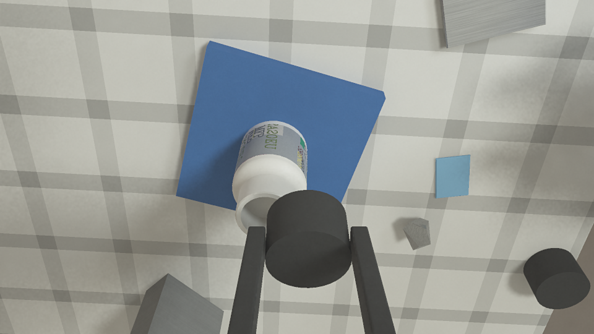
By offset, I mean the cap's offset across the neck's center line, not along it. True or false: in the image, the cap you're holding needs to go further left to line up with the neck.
True

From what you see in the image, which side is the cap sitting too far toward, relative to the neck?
The right

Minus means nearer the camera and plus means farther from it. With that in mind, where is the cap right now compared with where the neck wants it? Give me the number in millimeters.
-14.1 mm

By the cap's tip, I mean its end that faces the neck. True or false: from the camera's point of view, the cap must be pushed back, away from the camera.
True

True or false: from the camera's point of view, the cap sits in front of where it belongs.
True

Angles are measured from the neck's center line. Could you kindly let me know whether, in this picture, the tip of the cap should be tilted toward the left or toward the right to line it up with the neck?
The tip should be tilted toward the right.

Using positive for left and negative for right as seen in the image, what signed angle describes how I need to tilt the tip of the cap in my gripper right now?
-3°

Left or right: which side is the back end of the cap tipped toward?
Right

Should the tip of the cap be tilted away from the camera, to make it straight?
Yes

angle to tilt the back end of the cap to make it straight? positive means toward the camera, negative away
+7°
